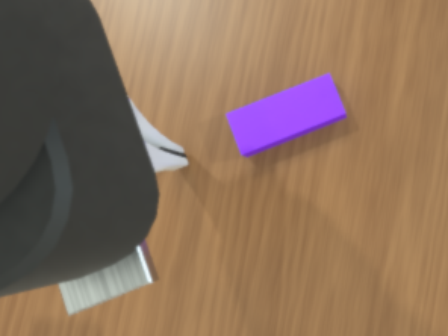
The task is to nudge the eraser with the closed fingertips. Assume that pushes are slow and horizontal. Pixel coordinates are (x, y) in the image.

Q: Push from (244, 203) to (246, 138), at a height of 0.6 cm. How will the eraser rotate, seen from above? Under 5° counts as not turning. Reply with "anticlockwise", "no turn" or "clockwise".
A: clockwise
